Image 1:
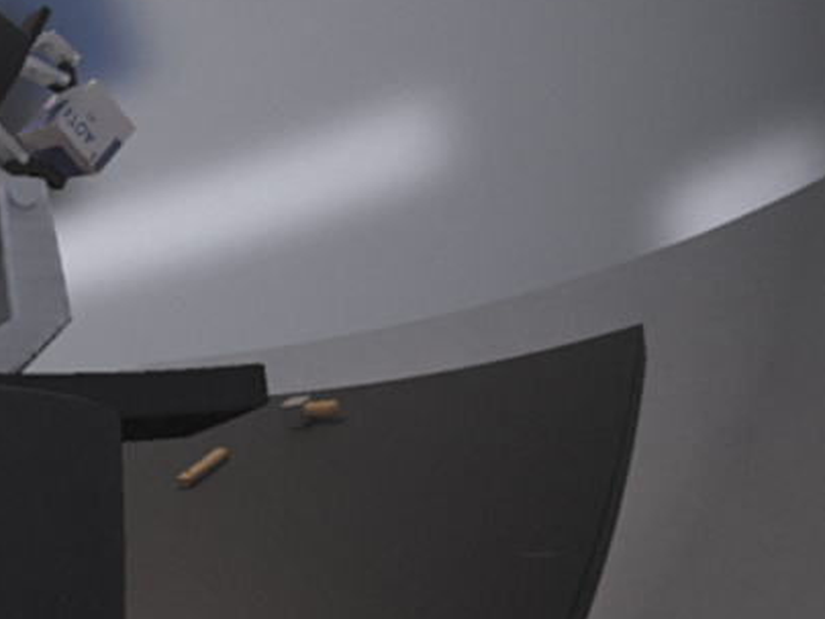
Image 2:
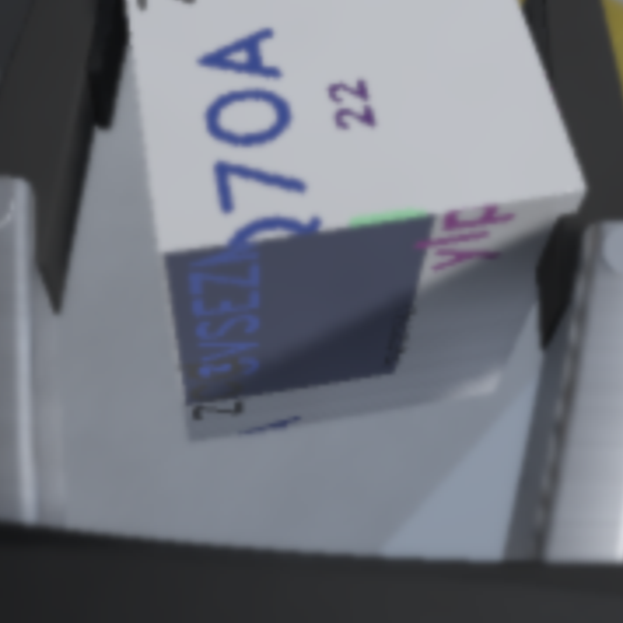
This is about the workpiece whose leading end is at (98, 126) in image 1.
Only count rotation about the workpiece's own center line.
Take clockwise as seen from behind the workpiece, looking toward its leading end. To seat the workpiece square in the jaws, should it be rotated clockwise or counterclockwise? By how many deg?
Clockwise, 14°
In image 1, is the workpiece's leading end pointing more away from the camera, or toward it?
Toward
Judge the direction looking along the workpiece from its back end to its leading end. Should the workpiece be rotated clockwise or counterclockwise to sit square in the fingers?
Clockwise
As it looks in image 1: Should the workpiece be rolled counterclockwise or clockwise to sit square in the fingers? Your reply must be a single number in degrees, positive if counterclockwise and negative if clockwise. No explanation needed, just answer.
14
